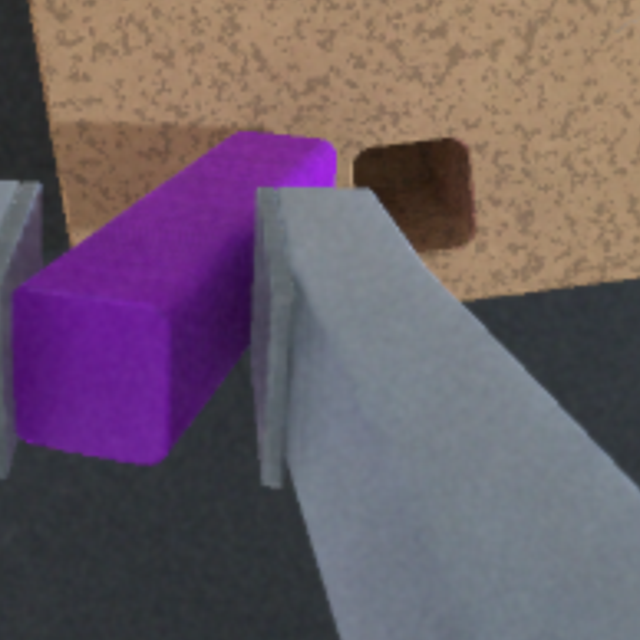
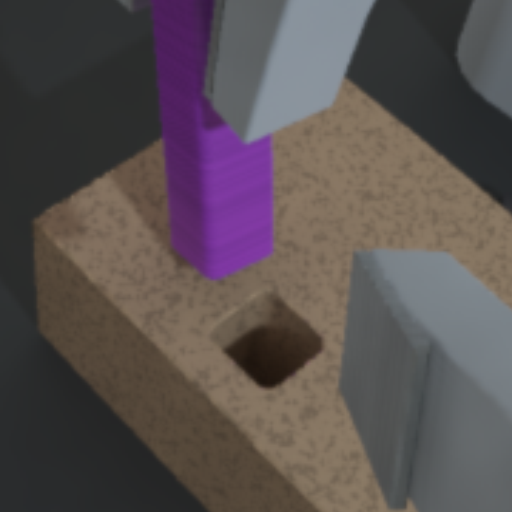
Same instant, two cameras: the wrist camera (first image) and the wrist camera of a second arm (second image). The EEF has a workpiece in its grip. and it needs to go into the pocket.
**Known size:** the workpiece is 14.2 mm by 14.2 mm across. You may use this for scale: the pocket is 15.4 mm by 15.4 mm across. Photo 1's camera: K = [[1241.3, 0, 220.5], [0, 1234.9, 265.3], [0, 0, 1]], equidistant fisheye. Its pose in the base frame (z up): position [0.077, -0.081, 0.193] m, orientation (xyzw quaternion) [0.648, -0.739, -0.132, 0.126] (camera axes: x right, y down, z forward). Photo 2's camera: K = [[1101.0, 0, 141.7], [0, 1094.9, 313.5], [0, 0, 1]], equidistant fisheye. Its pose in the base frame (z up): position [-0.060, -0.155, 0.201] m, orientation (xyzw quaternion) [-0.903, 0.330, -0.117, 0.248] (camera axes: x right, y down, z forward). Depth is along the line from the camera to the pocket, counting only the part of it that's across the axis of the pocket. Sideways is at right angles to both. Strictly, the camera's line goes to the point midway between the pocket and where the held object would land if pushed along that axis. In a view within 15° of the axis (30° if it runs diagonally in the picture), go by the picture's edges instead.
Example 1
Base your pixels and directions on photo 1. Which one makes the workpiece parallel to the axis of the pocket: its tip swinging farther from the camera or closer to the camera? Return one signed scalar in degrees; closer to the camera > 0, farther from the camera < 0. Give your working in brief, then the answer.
Tip at (280, 188)
50 mm back along its center line: (144, 320)
If it were straight, that would be at (313, 356)
The difference has a component of 80.6 px closer to the camera
At about 10.26 px/mm, that's 80.6 / 10.26 = 7.9 mm
Its rear end leans asin(7.9 / 50) = 9° that way, so its tip points farther from the camera
Final answer: 9
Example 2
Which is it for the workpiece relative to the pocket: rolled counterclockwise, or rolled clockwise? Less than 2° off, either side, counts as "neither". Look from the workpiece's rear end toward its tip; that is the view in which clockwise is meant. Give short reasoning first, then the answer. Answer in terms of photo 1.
Across its tip, its midline runs from (226, 182) to (334, 194)
Matched to the pocket, that would run from (226, 190) to (334, 186)
So it's rolled about 9° clockwise
Final answer: clockwise
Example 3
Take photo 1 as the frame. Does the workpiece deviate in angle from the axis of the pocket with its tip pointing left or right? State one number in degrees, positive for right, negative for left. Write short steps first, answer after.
Tip at (280, 188)
50 mm back along its center line: (144, 320)
If it were straight, that would be at (313, 356)
The difference has a component of 146.1 px left
At about 11.11 px/mm, that's 146.1 / 11.11 = 13.2 mm
Its rear end leans asin(13.2 / 50) = 15° that way, so its tip points right
Final answer: 15
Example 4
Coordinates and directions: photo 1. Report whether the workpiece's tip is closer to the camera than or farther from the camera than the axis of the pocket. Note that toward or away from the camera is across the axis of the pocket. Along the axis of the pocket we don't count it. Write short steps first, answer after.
Photo 1: tip at (280, 188), pocket at (414, 199)
Photo 2: tip at (221, 248), pocket at (268, 338)
Let g be the gap along the axis, d the offset away from photo 1's camera, and s the offset to the right in photo 1
s ≈ -15.7 mm
In photo 1 it looks -9.1 mm out along the axis: 0.35 g + 0.93 d + 0.13 s = -9.1
In photo 2 it looks 13.1 mm out along the axis: 0.53 g - 0.81 d - 0.27 s = 13.1
Solving: g = 3.2 mm, d = -8.8 mm
Final answer: closer
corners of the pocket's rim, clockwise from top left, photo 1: (350, 150), (467, 136), (474, 246), (361, 261)
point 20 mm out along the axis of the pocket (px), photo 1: (442, 252)
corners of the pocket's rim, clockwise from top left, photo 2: (205, 332), (268, 285), (330, 343), (267, 393)
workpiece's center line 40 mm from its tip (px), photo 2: (212, 48)
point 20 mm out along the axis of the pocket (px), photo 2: (286, 273)
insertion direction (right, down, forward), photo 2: [-0.05, 0.53, 0.85]
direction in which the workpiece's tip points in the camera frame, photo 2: [0.08, 0.74, 0.67]
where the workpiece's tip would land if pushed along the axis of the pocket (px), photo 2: (219, 258)
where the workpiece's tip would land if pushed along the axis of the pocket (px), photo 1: (278, 180)
